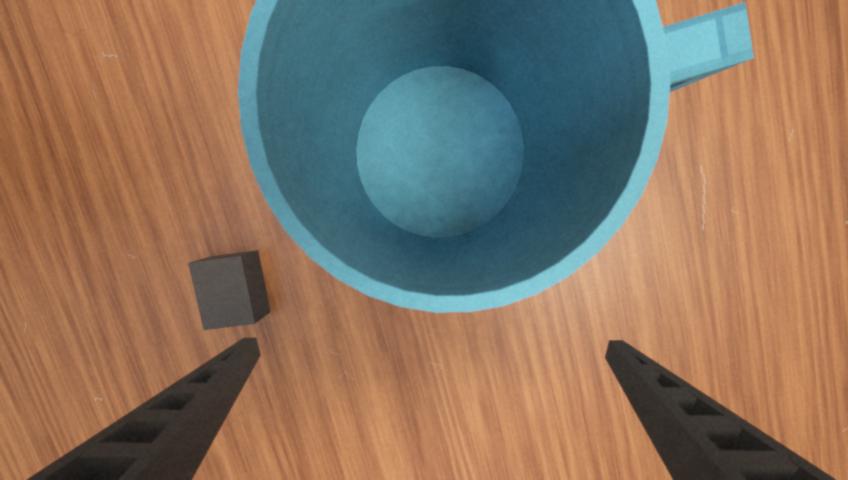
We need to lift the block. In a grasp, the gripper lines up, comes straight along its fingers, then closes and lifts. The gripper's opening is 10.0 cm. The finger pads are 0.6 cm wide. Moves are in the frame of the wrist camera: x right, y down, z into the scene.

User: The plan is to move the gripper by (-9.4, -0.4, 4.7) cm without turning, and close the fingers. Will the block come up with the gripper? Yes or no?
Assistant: No
